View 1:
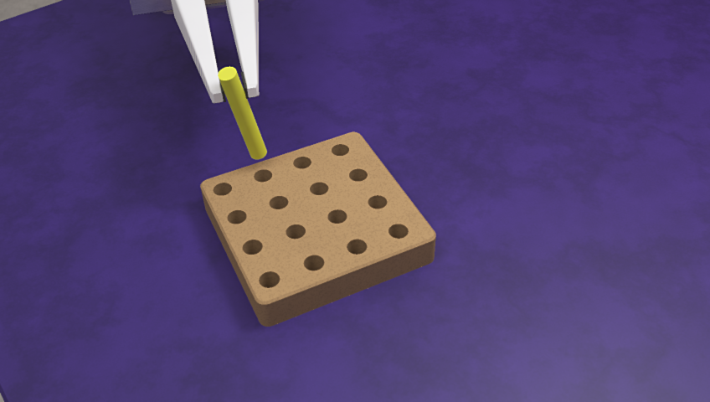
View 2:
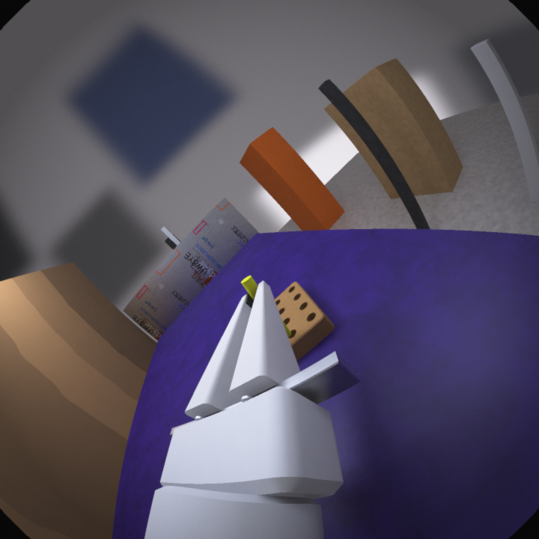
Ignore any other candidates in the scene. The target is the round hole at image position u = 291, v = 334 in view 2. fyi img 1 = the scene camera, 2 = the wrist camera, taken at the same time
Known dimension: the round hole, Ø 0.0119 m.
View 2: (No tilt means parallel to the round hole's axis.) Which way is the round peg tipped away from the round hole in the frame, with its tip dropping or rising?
dropping
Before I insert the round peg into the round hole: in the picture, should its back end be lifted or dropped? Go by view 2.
Dropped
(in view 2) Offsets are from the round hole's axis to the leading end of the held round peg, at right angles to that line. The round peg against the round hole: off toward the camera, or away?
toward the camera
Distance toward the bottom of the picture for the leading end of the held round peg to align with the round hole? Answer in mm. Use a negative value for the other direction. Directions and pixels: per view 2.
-4.6
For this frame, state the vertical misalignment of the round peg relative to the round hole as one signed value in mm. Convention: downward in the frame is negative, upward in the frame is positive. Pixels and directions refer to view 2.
-4.6 mm
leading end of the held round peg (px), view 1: (258, 152)
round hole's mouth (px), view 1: (263, 175)
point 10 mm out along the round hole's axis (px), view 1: (261, 164)
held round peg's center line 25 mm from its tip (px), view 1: (248, 127)
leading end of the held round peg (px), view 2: (286, 335)
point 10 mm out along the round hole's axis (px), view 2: (285, 328)
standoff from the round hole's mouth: 10.3 mm
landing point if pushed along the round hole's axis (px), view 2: (292, 340)
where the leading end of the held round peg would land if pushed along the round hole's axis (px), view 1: (260, 164)
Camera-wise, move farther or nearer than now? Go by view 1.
Nearer
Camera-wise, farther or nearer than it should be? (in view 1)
Farther
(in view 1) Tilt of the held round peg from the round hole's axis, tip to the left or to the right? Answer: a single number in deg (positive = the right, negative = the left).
+9
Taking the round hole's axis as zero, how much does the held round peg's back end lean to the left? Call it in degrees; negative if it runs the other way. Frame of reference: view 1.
+9
